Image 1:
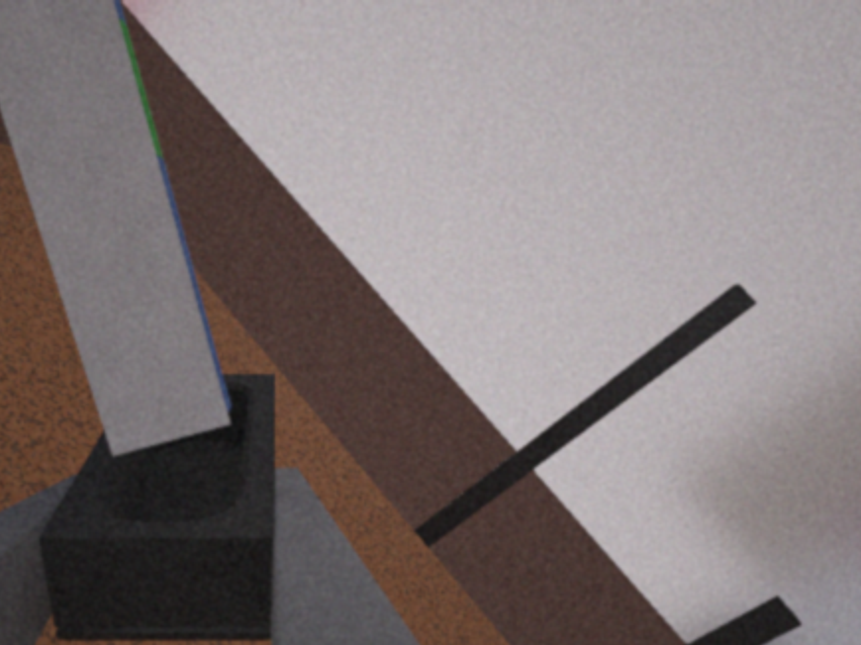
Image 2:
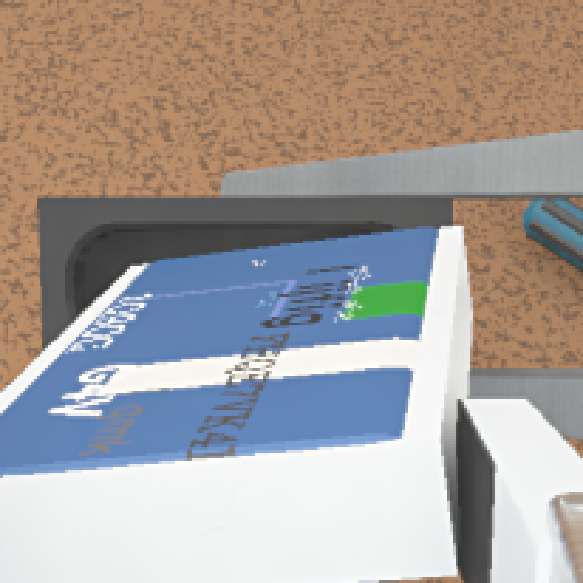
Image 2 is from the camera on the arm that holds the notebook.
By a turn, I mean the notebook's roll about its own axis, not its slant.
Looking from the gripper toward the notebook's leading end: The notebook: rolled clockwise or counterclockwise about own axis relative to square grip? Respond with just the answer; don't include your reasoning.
Counterclockwise
